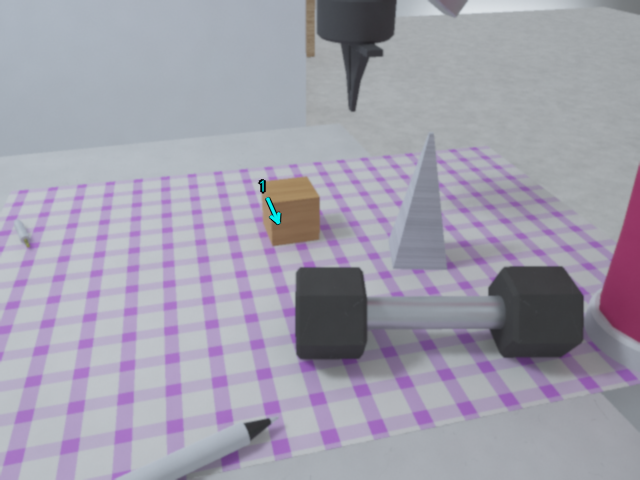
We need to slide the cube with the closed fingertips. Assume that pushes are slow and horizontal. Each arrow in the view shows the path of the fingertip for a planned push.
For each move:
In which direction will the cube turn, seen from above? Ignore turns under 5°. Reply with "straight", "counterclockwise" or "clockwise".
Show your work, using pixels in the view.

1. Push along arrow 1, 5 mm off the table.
Center of mass: (290, 210)
Path: (267, 198) to (278, 222)
Looking along the push, its line passes 10 mm right of the center of mass.
Pushing on the right turns it counterclockwise.
Answer: counterclockwise
